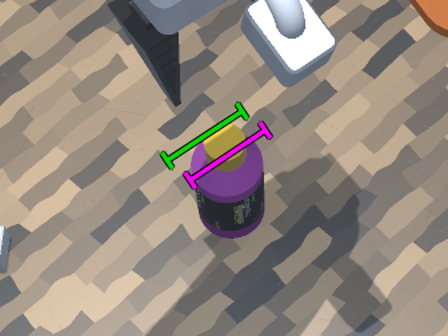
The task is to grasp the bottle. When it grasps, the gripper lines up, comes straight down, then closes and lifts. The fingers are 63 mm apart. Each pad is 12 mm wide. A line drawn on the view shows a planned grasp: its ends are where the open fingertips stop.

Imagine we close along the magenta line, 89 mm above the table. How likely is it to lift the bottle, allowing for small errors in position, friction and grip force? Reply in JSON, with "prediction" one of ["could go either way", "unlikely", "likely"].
{"prediction": "likely"}
